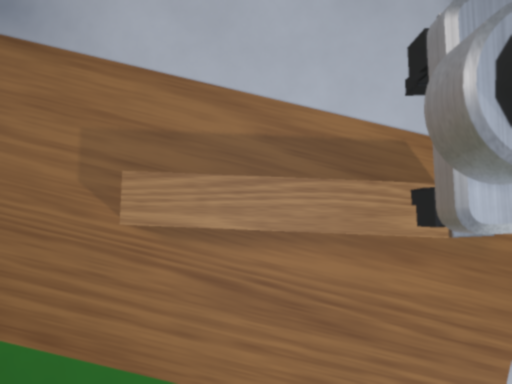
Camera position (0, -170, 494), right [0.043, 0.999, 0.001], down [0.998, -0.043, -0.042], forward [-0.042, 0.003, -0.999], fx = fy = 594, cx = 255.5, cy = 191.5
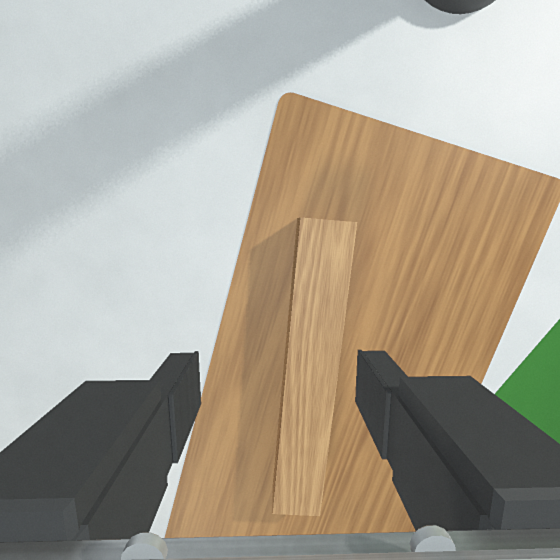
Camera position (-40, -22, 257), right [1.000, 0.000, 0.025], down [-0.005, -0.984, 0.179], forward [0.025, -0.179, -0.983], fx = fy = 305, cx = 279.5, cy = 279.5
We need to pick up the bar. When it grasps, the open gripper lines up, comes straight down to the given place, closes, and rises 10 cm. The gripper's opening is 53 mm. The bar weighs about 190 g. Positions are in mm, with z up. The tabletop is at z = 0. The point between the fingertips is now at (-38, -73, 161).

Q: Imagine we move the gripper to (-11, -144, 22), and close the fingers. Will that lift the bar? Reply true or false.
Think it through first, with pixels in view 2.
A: Open fingertips: (275, 373) and (339, 372)
Their height above the table: 22 mm
Way in: clear.
The fingers overlap it by 8 mm from their tips.
Width at the pads: 43 mm
Once gripped, the pads press on it about 5° from head-on.
Weight: about 190 g
Center of mass: (309, 372), 3 mm horizontally from the middle of where it's gripped
The pads can hold that.
Answer: true
